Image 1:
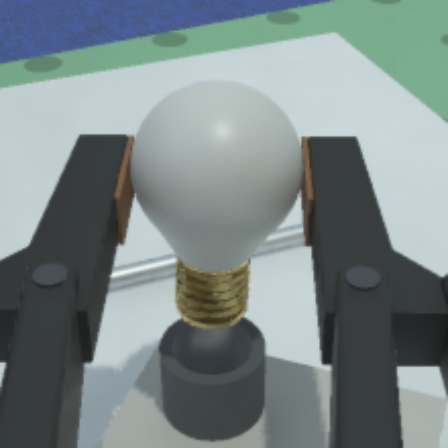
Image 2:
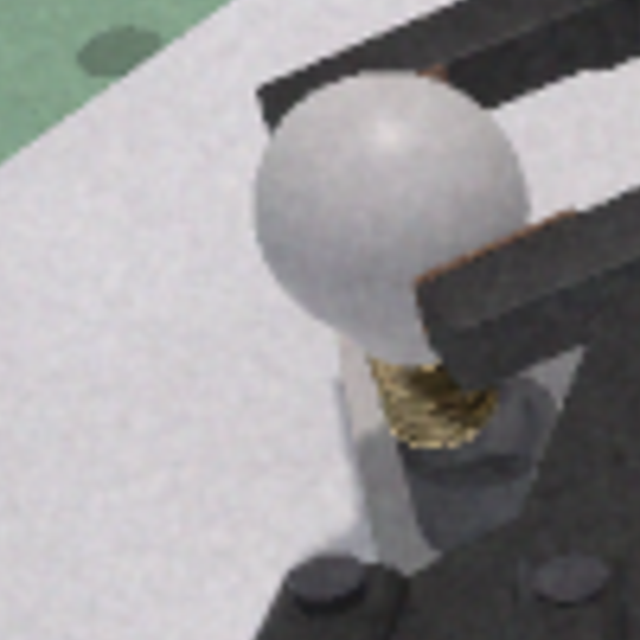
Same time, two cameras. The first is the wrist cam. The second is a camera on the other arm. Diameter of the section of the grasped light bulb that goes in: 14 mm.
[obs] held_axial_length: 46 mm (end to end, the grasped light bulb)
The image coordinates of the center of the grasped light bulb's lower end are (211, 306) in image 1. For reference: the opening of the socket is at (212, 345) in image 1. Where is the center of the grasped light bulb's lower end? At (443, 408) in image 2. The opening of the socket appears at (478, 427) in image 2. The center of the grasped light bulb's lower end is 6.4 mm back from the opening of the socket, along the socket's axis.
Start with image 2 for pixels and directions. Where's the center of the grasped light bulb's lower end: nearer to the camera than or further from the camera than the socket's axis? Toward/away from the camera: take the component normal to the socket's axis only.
Nearer
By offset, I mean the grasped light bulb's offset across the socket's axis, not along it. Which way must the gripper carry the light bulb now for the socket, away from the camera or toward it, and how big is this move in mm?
Away from the camera, 1.5 mm.
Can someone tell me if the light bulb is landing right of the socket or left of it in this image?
It's landing left of it.
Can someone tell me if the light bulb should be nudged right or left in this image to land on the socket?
It should be nudged right.
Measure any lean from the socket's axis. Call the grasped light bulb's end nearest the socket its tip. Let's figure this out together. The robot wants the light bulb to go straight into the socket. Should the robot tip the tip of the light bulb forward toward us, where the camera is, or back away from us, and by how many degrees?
Back away from us, 3 degrees.
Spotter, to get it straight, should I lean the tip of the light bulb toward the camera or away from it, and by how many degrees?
Away from the camera, 3°
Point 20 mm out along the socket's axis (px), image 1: (210, 262)
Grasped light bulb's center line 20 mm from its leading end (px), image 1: (214, 220)
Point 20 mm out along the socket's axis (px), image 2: (453, 314)
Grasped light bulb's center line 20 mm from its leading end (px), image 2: (412, 285)
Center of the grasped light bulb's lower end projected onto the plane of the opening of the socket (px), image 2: (451, 442)
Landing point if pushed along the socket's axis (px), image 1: (211, 331)
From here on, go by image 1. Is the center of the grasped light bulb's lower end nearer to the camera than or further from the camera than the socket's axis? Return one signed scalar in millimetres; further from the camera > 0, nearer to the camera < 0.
3.9
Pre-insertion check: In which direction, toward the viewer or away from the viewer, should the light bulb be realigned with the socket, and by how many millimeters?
Toward the viewer, 3.9 mm
